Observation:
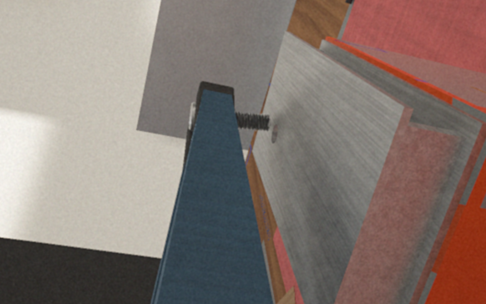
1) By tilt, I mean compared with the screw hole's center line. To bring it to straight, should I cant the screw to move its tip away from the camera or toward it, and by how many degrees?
Tip away from the camera, 5°
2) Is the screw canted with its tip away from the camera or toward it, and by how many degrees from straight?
Tip toward the camera, 5°
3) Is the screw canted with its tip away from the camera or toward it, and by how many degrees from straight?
Tip toward the camera, 5°
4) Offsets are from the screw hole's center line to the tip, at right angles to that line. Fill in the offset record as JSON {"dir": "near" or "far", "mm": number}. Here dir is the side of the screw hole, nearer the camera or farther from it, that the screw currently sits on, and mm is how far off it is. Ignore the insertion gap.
{"dir": "far", "mm": 4}
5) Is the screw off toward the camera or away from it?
away
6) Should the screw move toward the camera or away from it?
toward
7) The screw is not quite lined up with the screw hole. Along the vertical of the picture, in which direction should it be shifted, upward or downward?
Downward
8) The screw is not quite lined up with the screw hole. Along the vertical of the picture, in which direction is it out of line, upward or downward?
Upward
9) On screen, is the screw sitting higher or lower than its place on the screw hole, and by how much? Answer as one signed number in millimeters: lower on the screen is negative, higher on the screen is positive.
+3 mm
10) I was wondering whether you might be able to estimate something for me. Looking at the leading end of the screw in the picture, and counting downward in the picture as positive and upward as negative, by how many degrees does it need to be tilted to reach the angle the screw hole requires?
+6°
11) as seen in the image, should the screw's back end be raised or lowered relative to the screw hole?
it should be raised.
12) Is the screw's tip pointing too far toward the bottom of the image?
No
